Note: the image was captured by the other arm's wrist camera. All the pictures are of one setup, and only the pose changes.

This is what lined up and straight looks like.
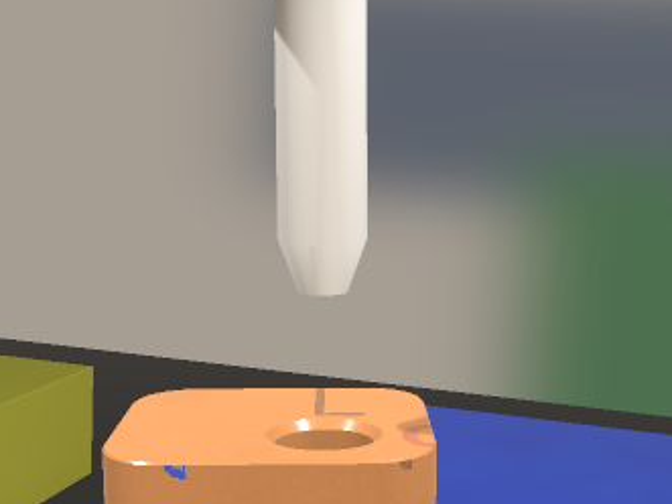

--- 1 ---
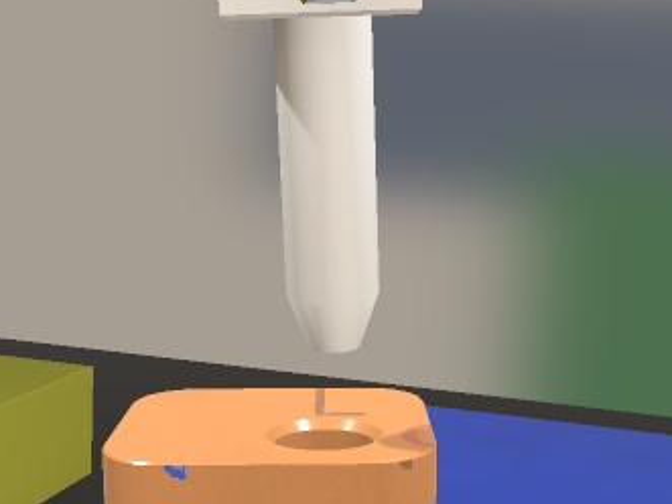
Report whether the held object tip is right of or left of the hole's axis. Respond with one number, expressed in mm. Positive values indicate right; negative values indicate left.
1.3
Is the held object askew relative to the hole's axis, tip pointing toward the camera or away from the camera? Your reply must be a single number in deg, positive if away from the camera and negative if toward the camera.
5
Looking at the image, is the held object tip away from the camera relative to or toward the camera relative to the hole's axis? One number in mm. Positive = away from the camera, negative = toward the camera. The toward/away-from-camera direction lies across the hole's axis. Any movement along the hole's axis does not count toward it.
-5.3
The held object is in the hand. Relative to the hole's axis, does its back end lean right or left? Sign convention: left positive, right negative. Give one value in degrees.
2
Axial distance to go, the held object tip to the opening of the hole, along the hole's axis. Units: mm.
11.8 mm

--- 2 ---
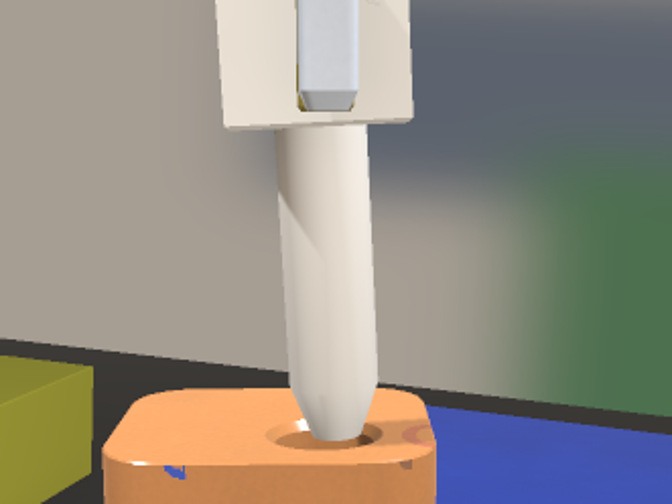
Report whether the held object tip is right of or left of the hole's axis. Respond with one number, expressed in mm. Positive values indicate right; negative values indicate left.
1.5
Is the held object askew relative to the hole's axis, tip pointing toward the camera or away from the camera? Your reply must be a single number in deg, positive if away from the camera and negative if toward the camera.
1
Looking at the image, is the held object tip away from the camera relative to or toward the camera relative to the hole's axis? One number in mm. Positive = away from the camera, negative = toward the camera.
-1.1
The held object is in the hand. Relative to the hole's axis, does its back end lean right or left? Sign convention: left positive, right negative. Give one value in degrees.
3
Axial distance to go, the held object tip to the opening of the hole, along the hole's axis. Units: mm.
0.3 mm

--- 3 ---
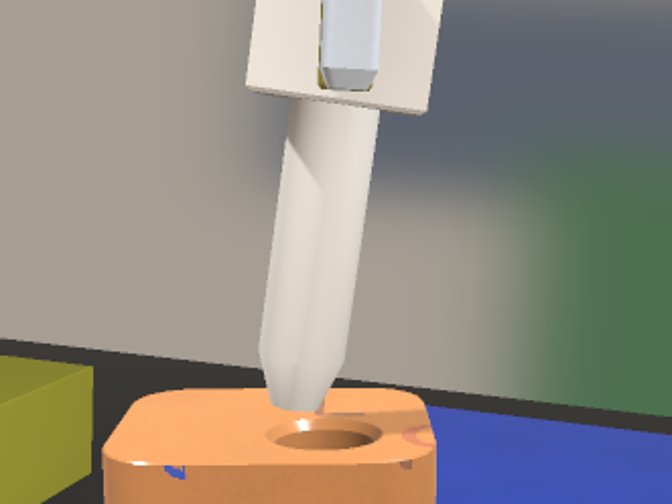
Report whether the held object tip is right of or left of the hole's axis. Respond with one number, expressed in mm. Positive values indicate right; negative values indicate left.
-3.5
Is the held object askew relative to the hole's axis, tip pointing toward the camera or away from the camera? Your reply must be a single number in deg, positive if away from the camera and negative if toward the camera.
0
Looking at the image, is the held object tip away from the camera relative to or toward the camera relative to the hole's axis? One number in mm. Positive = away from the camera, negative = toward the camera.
2.7
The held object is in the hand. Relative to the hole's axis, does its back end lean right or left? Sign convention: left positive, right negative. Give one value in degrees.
-8
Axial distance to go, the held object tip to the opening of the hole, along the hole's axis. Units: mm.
2.9 mm

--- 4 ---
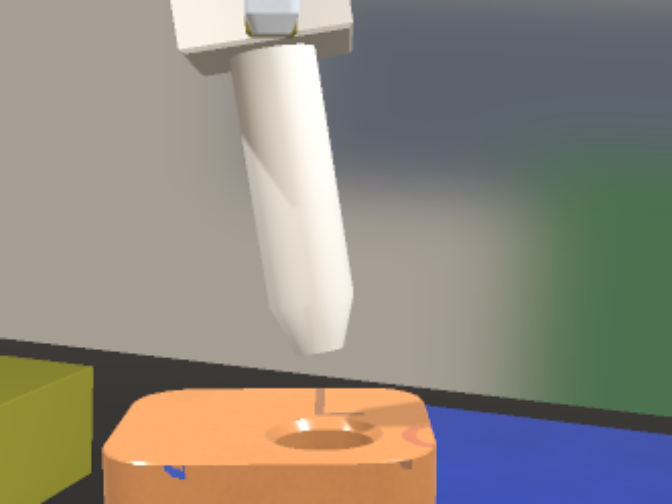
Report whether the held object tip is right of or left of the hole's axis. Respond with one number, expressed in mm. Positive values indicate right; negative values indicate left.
-0.5
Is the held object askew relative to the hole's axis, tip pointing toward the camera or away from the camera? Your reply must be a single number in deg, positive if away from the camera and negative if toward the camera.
-6
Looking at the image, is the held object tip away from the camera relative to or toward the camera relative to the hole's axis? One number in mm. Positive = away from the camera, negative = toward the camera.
4.8
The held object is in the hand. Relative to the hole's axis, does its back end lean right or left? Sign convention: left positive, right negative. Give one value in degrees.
9
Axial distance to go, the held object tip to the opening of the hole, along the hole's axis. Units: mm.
9.2 mm

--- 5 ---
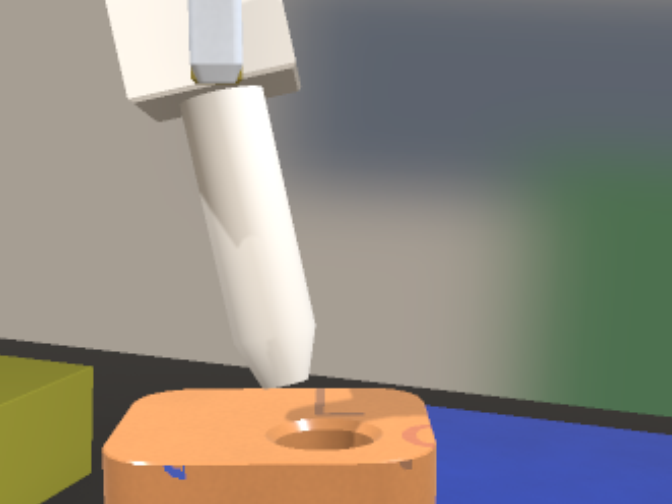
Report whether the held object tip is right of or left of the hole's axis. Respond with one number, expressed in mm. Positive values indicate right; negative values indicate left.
-4.6
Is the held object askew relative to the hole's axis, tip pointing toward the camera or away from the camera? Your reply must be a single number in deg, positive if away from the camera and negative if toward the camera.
-8
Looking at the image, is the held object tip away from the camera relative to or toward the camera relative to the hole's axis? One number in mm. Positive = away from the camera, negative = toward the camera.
7.1
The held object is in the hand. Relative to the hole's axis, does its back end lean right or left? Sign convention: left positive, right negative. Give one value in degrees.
12
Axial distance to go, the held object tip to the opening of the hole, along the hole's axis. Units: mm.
4.6 mm

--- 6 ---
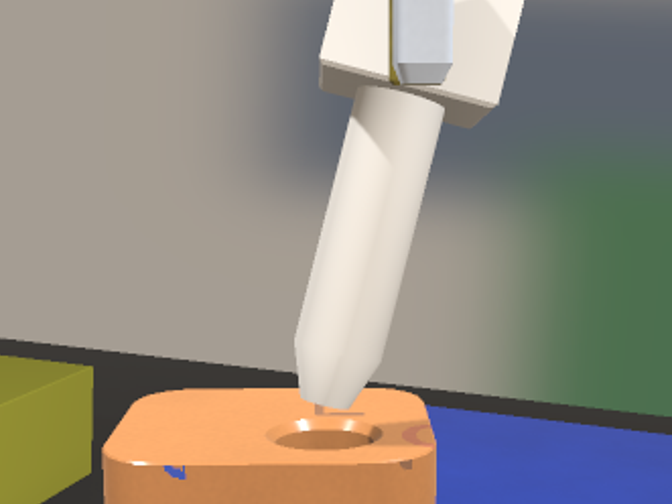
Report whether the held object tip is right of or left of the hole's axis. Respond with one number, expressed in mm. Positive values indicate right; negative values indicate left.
0.1
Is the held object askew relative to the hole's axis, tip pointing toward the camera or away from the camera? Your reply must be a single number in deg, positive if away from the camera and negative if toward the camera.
-8
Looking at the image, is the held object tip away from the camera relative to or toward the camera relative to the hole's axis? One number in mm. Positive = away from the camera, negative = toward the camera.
-3.0
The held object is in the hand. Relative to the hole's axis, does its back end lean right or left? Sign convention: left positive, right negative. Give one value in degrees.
-15
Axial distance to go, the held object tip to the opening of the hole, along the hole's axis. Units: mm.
4.5 mm
